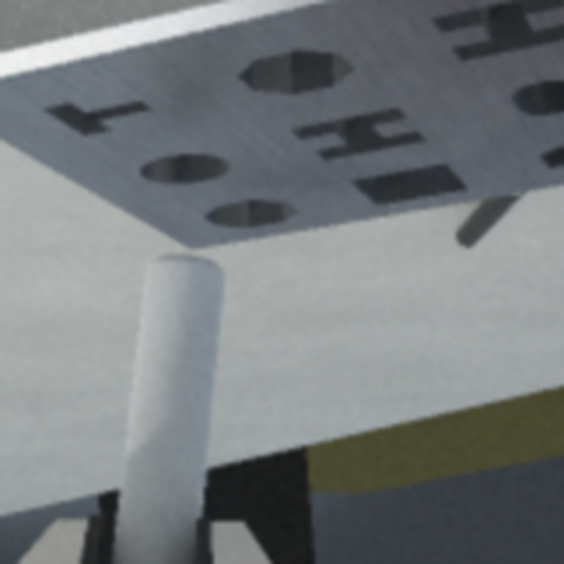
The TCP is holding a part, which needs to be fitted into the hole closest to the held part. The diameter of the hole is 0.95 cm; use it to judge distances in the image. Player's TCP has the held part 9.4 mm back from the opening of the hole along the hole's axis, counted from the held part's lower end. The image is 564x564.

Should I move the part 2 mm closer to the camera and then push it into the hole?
No. Tilt the part's rear end 10 degrees right, pivoting on its tip. Then make that move, and push it straight in.
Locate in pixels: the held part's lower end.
[187, 261]
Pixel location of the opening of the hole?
[185, 169]
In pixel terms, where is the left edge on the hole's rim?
[139, 172]
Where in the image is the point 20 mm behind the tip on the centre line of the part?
[166, 453]
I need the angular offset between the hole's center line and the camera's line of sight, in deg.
71
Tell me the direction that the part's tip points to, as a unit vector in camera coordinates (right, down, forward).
[0.11, -0.97, 0.20]
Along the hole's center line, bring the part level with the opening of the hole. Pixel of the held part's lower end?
[182, 175]
